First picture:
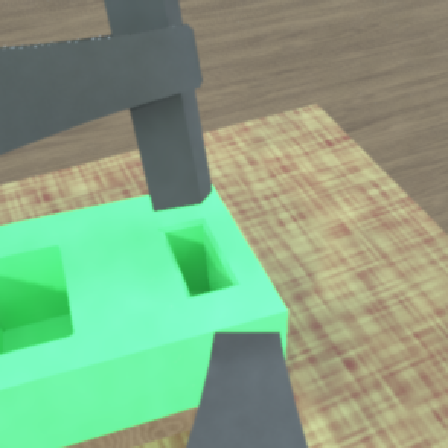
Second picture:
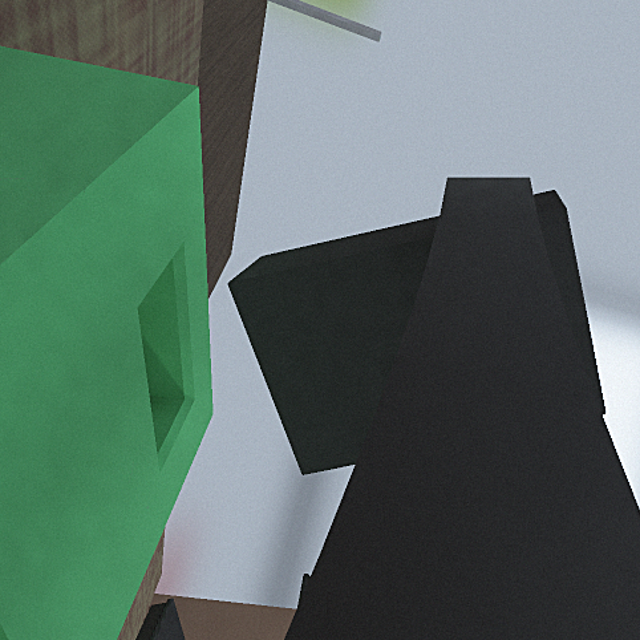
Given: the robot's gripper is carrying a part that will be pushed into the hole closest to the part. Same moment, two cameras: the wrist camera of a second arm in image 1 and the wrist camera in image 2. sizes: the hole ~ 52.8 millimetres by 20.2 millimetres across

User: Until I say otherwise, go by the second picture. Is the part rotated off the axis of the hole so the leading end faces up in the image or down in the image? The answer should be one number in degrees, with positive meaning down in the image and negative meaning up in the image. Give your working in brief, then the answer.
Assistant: Leading end at [280, 364]
50 mm back along its center line: [474, 322]
If it were straight, that would be at [474, 388]
The difference has a component of 60.5 px up in the image
At about 3.96 px/mm, that's 60.5 / 3.96 = 15.3 mm
Its rear end leans asin(15.3 / 50) = 18° that way, so its leading end points down in the image
Answer: +18

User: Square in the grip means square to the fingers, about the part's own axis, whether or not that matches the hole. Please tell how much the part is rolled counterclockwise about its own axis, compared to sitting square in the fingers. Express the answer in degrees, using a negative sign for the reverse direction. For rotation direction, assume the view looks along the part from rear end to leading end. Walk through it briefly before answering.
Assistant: Across its leading end, its midline runs from [244, 268] to [312, 450]
Square in the fingers, that would run from [231, 286] to [320, 427]
So it's rolled about 19° clockwise
Answer: -19

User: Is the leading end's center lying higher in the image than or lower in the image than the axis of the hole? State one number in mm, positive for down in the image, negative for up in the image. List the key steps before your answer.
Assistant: Leading end at [280, 364], hole at [171, 361]
Gap along the axis ≈ 25.9 mm
Pushed straight in, it lands at [169, 351]
Its miss has a component of 10.7 px up in the image
Scale that way ≈ 4.25 px/mm
Offset = 10.7 / 4.25 = 2.5 mm
Answer: -2.5

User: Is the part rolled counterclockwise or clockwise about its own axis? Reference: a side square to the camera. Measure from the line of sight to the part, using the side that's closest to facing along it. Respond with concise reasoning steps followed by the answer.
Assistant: Across its leading end, its midline runs from [244, 268] to [312, 450]
Square to the camera, that would run from [263, 263] to [297, 470]
So it's rolled about 24° counterclockwise
Answer: Counterclockwise

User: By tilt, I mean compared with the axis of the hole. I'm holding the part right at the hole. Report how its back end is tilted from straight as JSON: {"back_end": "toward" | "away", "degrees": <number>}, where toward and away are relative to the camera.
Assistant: {"back_end": "toward", "degrees": 19}

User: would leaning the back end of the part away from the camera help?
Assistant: yes

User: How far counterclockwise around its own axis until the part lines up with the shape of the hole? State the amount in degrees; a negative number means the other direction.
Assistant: +18

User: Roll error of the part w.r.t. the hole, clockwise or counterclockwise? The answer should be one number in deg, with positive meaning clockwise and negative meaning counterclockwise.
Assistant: +18

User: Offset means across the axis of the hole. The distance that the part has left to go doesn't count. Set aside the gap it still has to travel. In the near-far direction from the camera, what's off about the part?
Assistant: It's too near the camera.
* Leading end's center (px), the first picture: [186, 200]
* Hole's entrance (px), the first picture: [196, 254]
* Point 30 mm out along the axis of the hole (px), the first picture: [188, 196]
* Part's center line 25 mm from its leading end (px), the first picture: [173, 138]
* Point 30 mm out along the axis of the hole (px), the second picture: [296, 376]
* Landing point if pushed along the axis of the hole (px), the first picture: [193, 249]

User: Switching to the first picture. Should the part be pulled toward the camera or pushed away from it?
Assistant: pulled

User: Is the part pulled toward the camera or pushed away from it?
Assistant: pushed

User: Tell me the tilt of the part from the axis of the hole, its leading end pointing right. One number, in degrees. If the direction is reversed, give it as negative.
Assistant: +4
